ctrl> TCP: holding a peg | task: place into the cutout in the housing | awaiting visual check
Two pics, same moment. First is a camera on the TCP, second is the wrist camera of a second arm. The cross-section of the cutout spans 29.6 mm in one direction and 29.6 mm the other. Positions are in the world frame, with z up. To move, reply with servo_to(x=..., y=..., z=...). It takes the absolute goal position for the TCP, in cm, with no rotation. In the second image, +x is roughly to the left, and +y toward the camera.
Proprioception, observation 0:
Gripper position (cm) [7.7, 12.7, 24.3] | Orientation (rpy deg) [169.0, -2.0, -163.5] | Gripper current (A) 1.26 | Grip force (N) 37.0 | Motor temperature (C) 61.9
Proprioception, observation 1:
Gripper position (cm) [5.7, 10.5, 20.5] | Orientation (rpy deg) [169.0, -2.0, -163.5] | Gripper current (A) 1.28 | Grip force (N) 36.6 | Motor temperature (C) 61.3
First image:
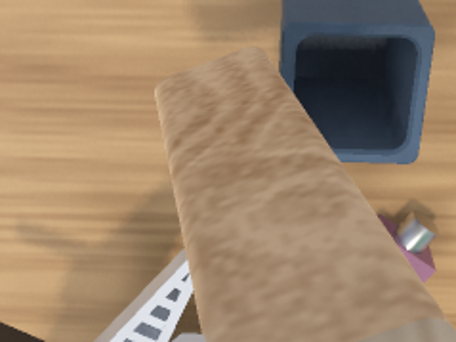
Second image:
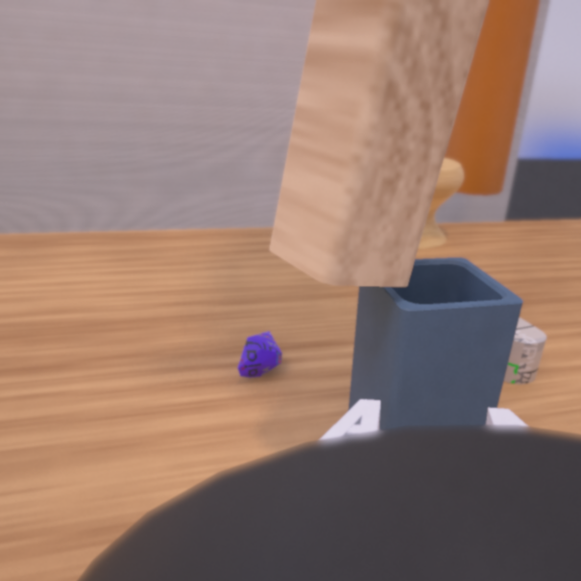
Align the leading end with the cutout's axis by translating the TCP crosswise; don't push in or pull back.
servo_to(x=2.8, y=9.3, z=20.5)

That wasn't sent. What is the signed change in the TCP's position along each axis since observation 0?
[-2.0, -2.2, -3.8]
